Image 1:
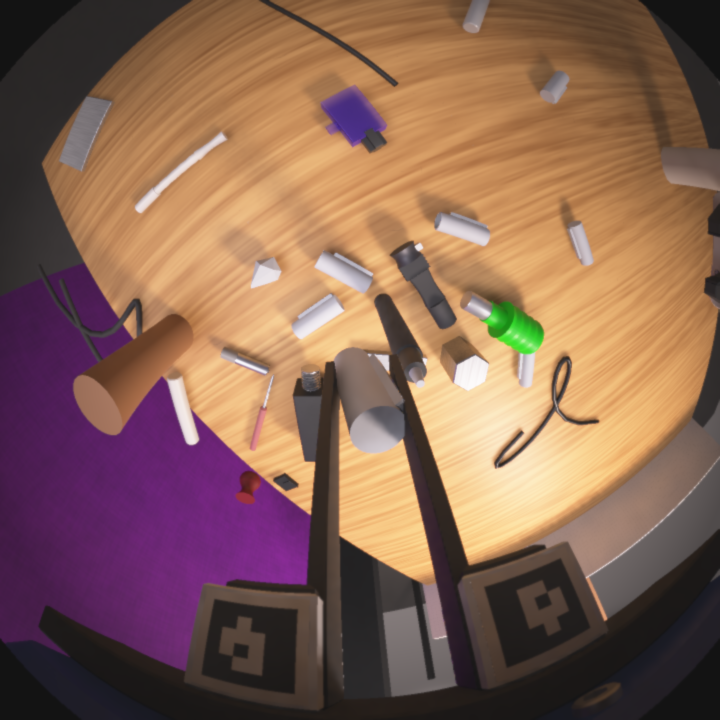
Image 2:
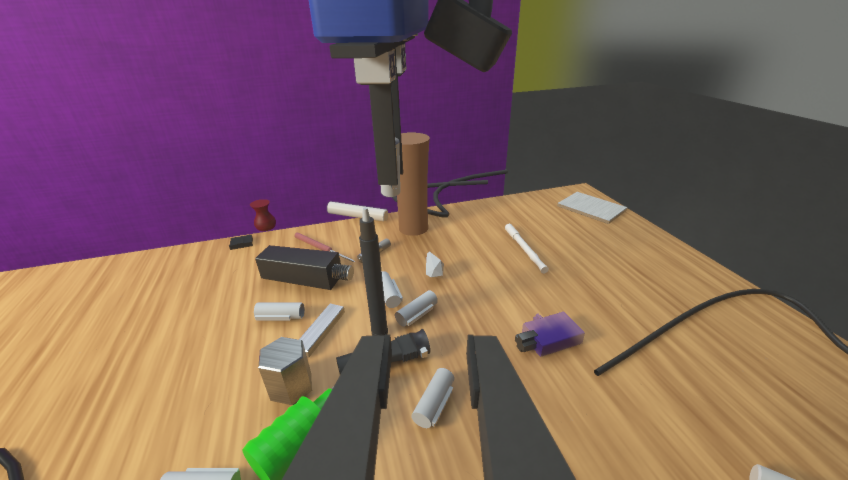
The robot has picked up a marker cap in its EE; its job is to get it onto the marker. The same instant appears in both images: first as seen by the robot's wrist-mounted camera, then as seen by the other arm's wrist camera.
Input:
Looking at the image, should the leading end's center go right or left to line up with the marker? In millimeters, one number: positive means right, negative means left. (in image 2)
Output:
-19.7
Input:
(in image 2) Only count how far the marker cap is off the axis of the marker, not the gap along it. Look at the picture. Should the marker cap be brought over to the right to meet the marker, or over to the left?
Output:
left
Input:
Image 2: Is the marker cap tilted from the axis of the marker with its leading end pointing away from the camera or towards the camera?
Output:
away
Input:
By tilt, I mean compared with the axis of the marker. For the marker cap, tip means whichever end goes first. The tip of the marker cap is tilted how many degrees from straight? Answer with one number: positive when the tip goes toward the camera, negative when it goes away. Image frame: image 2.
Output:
-9°
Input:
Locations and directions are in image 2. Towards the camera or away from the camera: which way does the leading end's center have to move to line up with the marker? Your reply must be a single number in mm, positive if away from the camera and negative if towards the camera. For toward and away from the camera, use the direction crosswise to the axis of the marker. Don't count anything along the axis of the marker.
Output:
-22.1
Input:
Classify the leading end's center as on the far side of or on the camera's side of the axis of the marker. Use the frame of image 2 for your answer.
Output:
far side
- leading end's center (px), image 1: (351, 365)
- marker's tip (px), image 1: (420, 384)
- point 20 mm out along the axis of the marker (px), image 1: (433, 414)
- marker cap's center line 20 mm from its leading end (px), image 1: (362, 390)
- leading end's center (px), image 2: (390, 191)
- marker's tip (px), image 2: (365, 208)
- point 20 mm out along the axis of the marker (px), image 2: (362, 181)
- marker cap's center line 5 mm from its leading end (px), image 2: (390, 186)
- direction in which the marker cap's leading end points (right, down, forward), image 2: [-0.03, 0.75, 0.66]
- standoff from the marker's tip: 1.3 mm
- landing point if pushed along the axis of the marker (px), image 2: (390, 193)
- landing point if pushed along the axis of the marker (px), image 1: (351, 363)
